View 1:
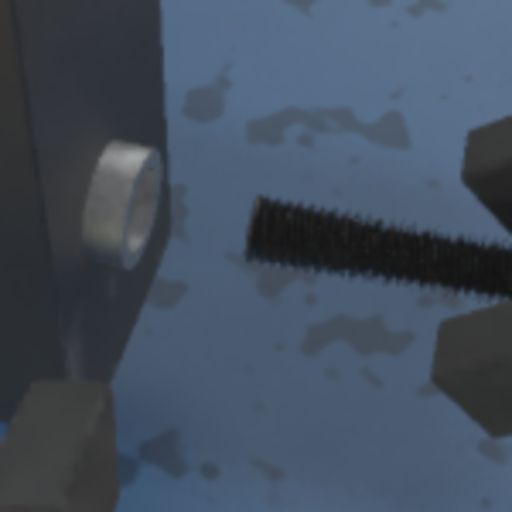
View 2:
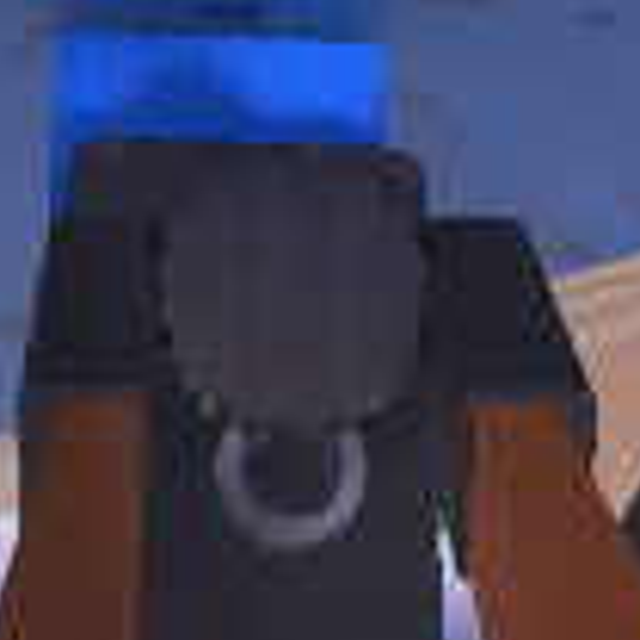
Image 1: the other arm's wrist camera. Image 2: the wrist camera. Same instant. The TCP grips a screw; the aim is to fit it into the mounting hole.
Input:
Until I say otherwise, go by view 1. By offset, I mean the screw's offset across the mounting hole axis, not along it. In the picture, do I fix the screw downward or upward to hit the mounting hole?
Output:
Fix it downward in the picture.
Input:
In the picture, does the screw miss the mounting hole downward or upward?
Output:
It misses upward in the picture.
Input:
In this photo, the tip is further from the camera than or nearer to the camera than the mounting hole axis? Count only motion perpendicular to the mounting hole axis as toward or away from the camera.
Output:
Further
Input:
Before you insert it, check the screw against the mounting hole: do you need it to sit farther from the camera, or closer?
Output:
Closer
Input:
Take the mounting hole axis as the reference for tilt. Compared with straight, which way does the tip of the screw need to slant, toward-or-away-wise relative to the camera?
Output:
Away from the camera
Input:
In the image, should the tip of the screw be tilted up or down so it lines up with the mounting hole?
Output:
up
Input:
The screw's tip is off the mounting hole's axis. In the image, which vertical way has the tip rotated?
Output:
Down
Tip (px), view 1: (252, 227)
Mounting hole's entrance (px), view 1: (142, 209)
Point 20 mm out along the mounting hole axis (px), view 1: (319, 251)
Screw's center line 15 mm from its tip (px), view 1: (385, 251)
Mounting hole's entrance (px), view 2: (292, 465)
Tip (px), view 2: (264, 395)
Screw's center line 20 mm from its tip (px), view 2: (278, 341)
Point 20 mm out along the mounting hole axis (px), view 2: (324, 422)
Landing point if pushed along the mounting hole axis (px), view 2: (250, 421)
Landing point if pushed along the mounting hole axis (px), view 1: (154, 205)
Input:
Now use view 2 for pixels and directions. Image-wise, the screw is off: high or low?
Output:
High
